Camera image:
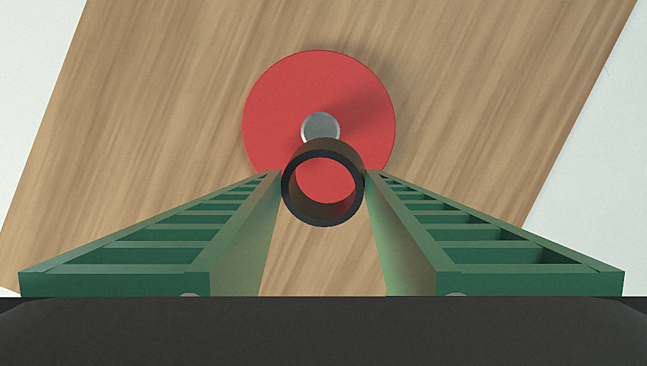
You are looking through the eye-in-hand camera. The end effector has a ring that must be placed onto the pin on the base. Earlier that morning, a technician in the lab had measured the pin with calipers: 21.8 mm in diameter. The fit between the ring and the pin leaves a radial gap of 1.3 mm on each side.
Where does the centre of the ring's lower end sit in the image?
[326, 174]

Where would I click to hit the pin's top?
[320, 131]

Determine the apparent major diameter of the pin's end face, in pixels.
33 px

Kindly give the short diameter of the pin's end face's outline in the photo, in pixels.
33 px

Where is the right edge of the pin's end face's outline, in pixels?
[337, 131]

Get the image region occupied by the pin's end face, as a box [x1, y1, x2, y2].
[303, 115, 337, 148]

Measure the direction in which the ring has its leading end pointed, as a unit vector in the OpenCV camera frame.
[0.11, -0.36, 0.93]

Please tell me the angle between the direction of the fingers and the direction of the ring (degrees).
11°

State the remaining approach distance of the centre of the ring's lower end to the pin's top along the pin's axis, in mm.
Can't tell exactly when looking along the axis: roughly 67 to 97 mm. A side view would help.

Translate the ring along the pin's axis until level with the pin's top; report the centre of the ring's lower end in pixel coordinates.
[325, 154]

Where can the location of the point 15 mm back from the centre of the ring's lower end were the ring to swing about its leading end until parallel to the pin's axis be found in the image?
[326, 180]

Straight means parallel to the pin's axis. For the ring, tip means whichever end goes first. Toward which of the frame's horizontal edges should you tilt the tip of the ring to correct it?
Toward the bottom edge

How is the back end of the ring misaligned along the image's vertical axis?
Tilted down

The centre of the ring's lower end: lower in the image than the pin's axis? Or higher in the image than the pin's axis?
Lower

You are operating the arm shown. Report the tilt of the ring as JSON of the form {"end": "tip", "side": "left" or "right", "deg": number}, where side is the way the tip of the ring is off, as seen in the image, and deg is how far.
{"end": "tip", "side": "right", "deg": 7}

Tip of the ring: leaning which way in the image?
Right

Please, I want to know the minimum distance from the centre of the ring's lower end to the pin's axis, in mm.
13 mm
